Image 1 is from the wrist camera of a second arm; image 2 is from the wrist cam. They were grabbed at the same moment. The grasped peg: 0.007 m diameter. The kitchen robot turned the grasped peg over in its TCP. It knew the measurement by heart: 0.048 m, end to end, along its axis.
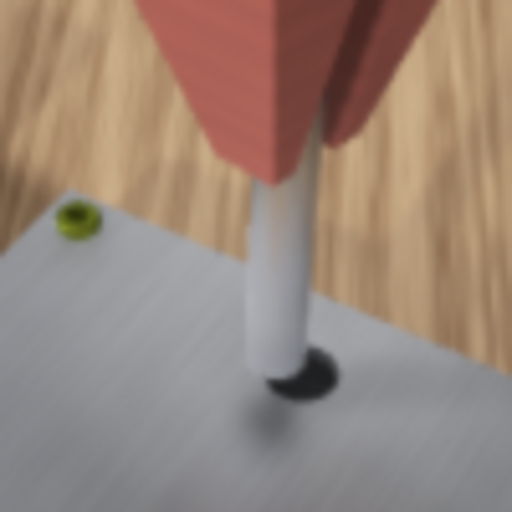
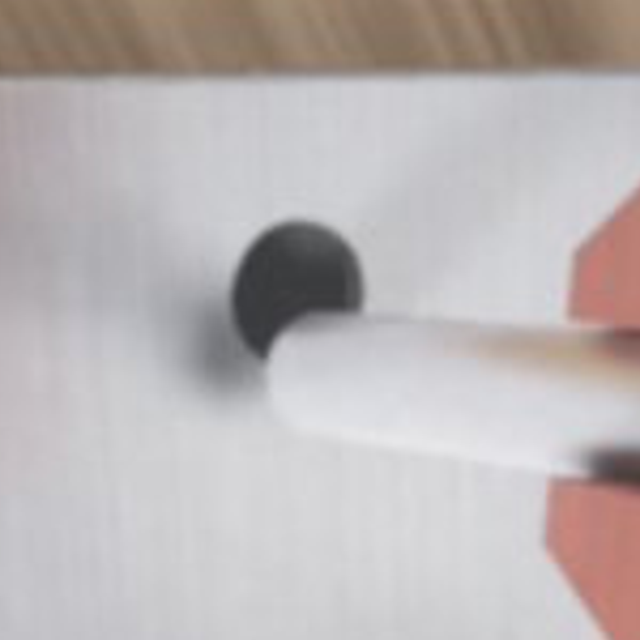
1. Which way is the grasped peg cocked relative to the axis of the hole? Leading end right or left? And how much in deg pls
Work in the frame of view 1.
Left, 1 degree
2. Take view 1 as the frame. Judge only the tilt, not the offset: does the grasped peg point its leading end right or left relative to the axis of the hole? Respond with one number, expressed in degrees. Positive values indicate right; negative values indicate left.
-1
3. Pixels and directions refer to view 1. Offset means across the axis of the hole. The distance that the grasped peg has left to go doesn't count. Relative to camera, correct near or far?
Far
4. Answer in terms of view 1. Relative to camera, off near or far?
Near
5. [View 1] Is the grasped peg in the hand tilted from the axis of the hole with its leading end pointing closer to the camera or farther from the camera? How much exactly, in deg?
Closer, 6 degrees
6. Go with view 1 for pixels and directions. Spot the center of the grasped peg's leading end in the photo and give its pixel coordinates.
(275, 358)
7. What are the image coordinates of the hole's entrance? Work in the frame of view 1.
(302, 372)
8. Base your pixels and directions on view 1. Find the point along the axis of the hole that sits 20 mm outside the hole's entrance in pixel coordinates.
(310, 247)
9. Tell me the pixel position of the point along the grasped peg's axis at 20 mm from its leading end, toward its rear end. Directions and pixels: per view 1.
(283, 212)
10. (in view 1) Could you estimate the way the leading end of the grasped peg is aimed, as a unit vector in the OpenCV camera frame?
[-0.02, 0.66, 0.75]
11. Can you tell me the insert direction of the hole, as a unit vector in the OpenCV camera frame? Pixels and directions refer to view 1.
[0.00, 0.58, 0.82]
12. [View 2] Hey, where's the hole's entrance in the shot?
(299, 294)
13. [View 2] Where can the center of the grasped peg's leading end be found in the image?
(322, 373)
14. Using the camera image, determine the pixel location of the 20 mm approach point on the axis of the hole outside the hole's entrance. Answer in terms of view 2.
(501, 339)
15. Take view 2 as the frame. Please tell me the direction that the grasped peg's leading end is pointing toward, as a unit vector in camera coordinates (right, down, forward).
[-0.64, -0.08, 0.76]
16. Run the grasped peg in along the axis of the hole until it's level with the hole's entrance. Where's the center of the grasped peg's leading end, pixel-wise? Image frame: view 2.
(276, 360)
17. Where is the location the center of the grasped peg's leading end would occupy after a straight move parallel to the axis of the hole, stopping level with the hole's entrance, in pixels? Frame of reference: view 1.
(273, 387)
